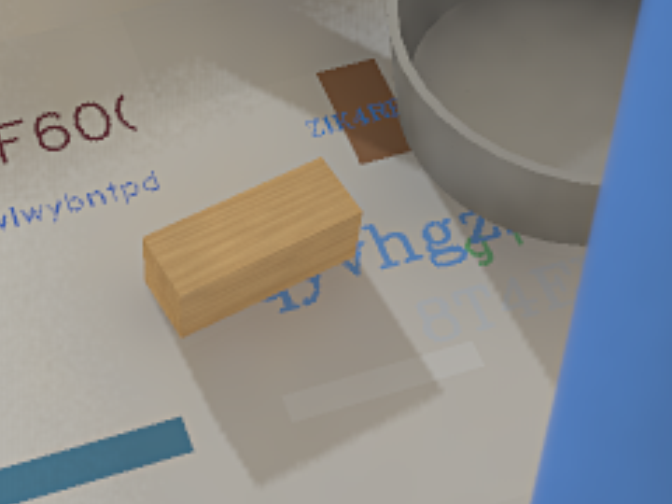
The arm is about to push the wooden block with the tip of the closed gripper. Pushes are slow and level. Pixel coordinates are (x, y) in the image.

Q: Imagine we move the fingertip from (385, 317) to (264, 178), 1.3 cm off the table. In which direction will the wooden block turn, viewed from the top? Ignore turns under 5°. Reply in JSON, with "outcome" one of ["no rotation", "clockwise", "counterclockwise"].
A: {"outcome": "counterclockwise"}
